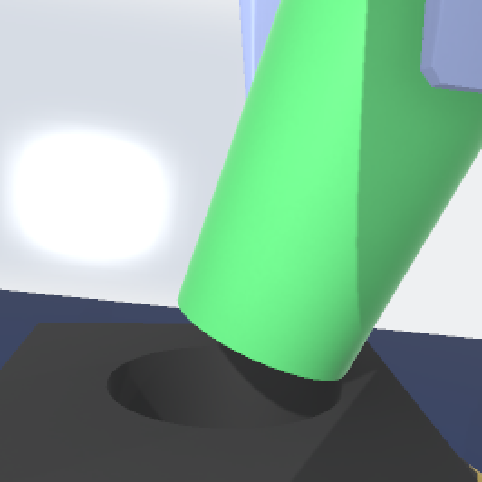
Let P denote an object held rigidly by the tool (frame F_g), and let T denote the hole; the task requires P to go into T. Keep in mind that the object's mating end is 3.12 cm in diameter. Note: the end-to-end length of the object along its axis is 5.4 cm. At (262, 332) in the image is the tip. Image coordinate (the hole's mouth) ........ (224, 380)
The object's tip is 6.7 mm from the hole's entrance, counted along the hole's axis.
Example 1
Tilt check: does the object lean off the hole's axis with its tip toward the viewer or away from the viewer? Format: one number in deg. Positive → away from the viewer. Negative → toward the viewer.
1
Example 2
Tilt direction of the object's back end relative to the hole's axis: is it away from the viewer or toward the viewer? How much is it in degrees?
toward, 1°
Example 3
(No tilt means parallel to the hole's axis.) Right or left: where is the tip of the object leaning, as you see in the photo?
left
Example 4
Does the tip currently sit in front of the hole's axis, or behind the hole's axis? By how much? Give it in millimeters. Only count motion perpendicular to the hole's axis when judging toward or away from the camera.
behind, 6.0 mm
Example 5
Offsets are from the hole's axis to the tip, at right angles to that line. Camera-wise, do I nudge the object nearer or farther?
nearer
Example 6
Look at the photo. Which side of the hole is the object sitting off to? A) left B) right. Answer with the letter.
B
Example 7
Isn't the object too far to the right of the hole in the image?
Yes
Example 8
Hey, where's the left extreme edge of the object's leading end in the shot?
(177, 297)
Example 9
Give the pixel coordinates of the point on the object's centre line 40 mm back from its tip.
(377, 86)
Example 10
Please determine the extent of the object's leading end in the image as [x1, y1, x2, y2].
[177, 291, 345, 380]
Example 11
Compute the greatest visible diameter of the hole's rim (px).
237 px
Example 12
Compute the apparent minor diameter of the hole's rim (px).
82 px
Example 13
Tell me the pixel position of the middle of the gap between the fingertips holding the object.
(371, 119)
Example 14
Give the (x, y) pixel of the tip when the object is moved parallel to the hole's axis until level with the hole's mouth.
(260, 370)
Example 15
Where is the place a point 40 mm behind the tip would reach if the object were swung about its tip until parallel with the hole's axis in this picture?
(276, 65)
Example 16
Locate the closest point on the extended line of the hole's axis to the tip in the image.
(225, 341)
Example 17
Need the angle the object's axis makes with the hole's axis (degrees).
22°
